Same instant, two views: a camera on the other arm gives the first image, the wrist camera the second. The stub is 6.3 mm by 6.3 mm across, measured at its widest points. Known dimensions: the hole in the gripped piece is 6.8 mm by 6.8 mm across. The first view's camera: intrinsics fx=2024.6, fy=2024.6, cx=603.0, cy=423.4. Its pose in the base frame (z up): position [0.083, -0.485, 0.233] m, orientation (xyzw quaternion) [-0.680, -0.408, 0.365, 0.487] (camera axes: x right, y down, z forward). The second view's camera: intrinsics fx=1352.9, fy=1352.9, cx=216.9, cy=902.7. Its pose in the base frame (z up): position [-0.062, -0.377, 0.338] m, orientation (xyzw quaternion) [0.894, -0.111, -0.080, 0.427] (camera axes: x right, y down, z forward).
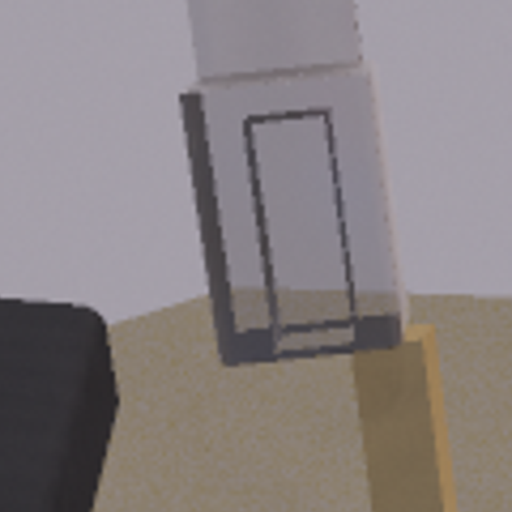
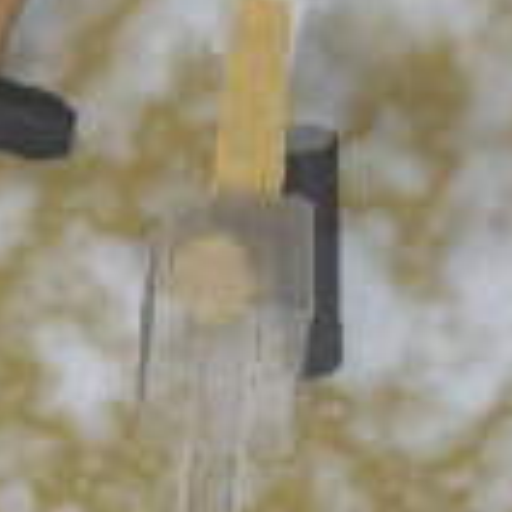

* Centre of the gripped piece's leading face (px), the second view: (230, 263)
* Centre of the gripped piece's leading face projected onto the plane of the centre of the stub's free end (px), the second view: (230, 263)
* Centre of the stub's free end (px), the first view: (392, 334)
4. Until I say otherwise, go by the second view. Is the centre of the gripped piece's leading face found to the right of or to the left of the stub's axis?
Left
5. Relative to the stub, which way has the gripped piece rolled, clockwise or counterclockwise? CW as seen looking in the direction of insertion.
Counterclockwise
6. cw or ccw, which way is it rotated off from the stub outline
ccw
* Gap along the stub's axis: 0 mm
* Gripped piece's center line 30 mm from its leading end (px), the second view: (216, 424)
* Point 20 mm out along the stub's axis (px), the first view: (362, 102)
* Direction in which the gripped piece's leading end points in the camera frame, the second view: [0.05, -0.78, 0.62]
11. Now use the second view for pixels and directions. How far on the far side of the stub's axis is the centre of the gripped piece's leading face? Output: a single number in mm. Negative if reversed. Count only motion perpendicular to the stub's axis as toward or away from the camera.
7
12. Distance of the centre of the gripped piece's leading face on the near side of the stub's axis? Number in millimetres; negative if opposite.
-7
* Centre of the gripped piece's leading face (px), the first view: (317, 338)
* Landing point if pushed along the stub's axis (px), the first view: (318, 340)
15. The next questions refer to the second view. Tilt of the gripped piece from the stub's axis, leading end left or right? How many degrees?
0.0°
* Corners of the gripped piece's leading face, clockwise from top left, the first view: (238, 330), (408, 311), (403, 348), (218, 368)
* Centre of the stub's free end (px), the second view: (245, 200)
